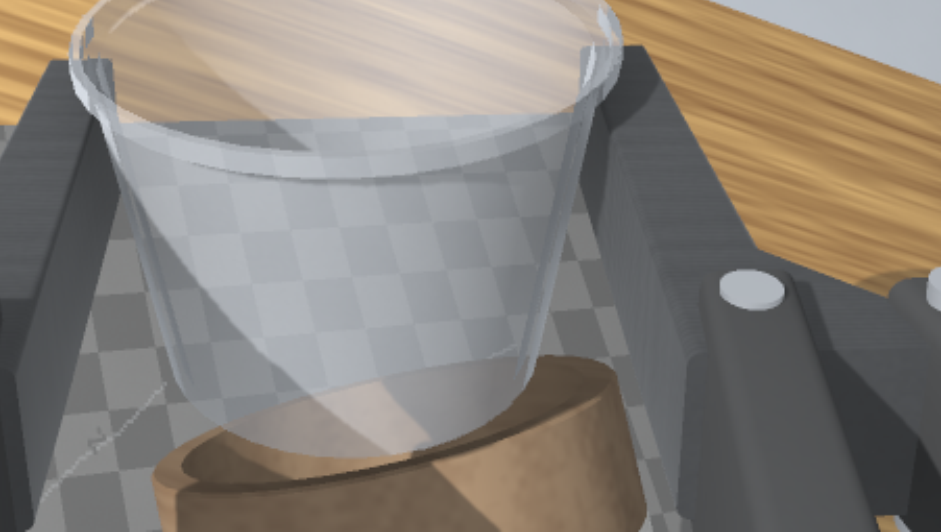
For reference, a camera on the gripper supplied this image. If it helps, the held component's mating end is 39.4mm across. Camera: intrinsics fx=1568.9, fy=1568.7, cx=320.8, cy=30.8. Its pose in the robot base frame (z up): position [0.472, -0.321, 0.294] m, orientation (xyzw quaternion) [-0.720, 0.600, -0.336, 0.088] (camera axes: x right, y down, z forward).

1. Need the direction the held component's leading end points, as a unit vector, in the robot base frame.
[-0.50, -0.38, -0.78]
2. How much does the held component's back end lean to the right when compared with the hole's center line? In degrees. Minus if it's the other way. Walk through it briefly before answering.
Leading end at (353, 339)
30 mm back along its center line: (346, 87)
If it were straight, that would be at (293, 66)
The difference has a component of 46.1 px to the right
At about 9.61 px/mm, that's 46.1 / 9.61 = 4.8 mm
Its back end leans asin(4.8 / 30) = 9° that way, so its leading end points to the left
Final answer: 9
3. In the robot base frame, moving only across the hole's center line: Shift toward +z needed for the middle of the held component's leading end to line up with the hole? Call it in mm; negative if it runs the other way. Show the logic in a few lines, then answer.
Move to the right ≈ 1.3 mm, along [0.24, -0.85, 0.47]
Move away from the viewer ≈ 15.7 mm, along [0.55, -0.28, -0.79]
z: 1.3 × 0.47 + 15.7 × -0.79 = -11.8 mm
Final answer: -11.8
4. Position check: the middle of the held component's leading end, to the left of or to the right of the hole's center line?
Left
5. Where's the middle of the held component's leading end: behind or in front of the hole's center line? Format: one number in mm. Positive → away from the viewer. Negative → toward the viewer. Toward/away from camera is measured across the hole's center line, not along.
-15.7
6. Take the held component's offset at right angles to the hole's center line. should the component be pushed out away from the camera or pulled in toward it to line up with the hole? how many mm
pushed out away from the camera, 15.7 mm
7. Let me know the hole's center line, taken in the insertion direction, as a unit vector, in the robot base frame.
[-0.80, -0.44, -0.40]
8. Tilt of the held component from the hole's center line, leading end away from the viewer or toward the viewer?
Away
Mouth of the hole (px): (382, 417)
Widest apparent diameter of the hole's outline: 411 px
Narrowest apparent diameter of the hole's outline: 82 px
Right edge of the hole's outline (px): (581, 372)
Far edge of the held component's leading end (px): (346, 244)
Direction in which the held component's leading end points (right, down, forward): [0.03, 0.92, 0.40]
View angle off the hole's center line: 79 deg
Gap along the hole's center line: 11.8 mm
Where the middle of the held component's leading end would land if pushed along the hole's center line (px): (377, 448)
